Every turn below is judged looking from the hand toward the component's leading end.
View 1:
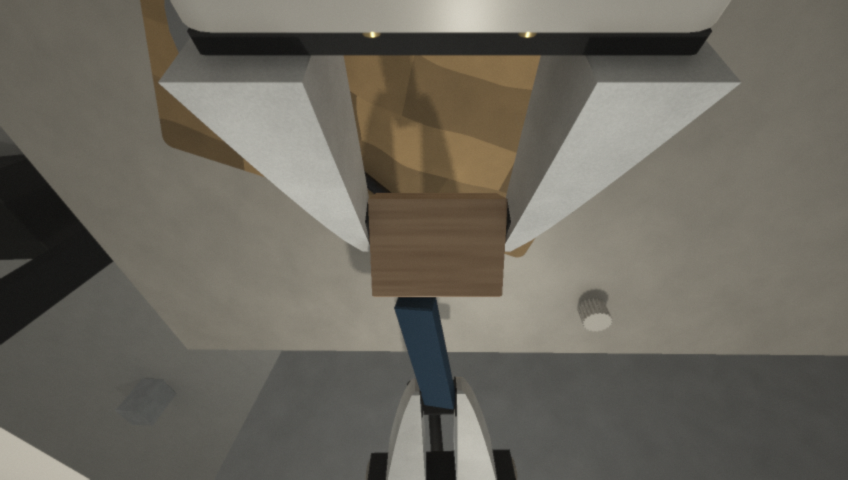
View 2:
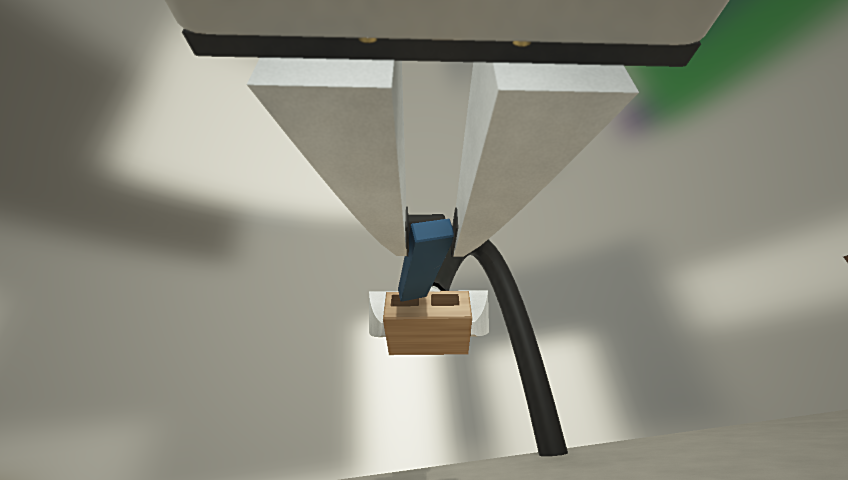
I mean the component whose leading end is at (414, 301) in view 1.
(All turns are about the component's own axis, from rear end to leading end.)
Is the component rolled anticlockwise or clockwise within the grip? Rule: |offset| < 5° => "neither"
Anticlockwise
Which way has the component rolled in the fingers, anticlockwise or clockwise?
Anticlockwise
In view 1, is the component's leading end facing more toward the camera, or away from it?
Toward
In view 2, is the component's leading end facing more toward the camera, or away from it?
Away
